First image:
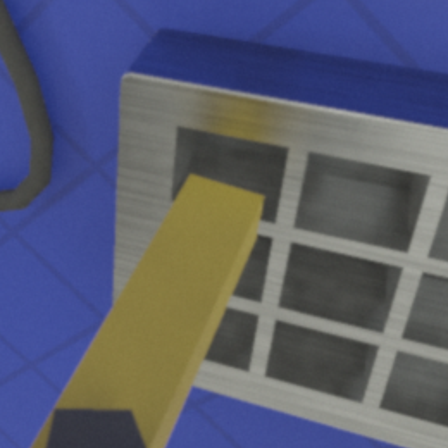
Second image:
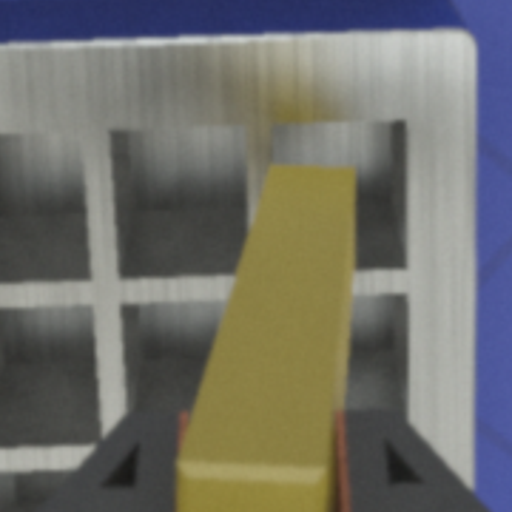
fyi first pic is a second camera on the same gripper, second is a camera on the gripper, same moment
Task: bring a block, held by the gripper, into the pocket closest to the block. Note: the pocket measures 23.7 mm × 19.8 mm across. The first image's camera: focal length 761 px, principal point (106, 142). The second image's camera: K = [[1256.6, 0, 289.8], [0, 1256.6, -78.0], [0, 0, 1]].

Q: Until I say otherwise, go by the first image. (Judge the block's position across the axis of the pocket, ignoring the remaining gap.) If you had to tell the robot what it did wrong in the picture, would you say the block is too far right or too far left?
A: I'd say it's too far right.
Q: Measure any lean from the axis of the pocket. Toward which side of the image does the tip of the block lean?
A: Right
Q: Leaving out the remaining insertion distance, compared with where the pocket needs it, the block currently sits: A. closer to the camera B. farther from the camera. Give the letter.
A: B
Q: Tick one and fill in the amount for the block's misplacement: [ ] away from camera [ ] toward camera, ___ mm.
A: Away from camera, 4 mm
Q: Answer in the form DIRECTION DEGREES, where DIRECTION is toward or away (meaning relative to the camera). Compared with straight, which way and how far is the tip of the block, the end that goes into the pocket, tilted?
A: toward 6.8
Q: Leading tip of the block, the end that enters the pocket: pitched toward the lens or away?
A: Toward the lens
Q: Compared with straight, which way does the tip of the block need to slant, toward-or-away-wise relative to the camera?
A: Away from the camera
